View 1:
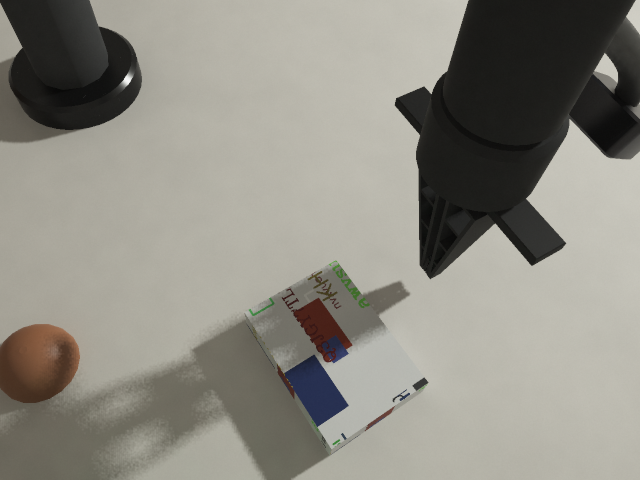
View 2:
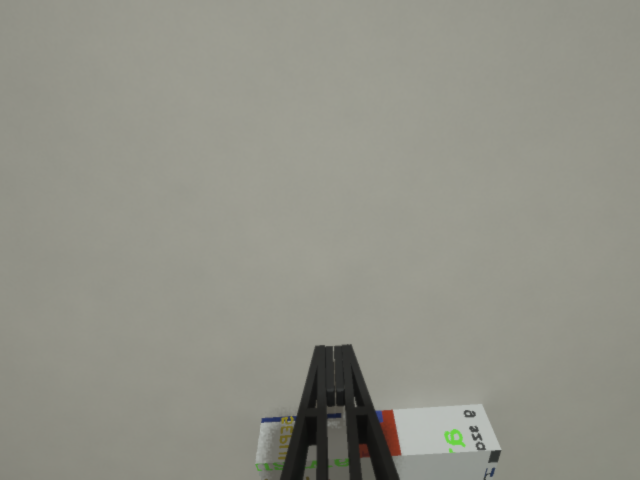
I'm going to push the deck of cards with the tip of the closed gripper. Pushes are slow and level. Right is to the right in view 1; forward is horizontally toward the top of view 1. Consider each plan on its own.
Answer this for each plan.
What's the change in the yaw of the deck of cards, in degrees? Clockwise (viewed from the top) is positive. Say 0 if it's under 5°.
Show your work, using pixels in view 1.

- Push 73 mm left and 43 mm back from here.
Center of mass: [333, 351]
Path: [429, 269] to [310, 333]
Looking along the push, its line passes 15 mm right of the center of mass.
Pushing on the right turns it counterclockwise.
Answer: -24

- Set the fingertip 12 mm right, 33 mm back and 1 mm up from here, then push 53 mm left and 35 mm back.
Center of mass: [333, 351]
Path: [455, 320] to [367, 377]
Looking along the push, its line passes 23 mm left of the center of mass.
Pushing on the left turns it clockwise.
Answer: 22

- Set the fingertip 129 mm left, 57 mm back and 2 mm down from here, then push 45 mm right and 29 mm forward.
Center of mass: [333, 351]
Path: [209, 358] to [290, 310]
Looking along the push, its line passes 34 mm left of the center of mass.
Pushing on the left turns it clockwise.
Answer: 24

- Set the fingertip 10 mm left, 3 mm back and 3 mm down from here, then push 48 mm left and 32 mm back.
Center of mass: [333, 351]
Path: [412, 275] to [335, 323]
Looking along the push, its line passes 14 mm right of the center of mass.
Pushing on the right turns it counterclockwise.
Answer: -10

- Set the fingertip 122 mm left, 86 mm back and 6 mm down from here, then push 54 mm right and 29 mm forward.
Center of mass: [333, 351]
Path: [217, 413] to [317, 361]
The line of the push goes through the center of mass.
That leaves almost no lever to turn it.
Answer: 0

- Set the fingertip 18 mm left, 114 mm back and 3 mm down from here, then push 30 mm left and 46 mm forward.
Center of mass: [333, 351]
Path: [414, 468] to [353, 380]
Looking along the push, its line passes 1 mm right of the center of mass.
That leaves almost no lever to turn it.
Answer: 0
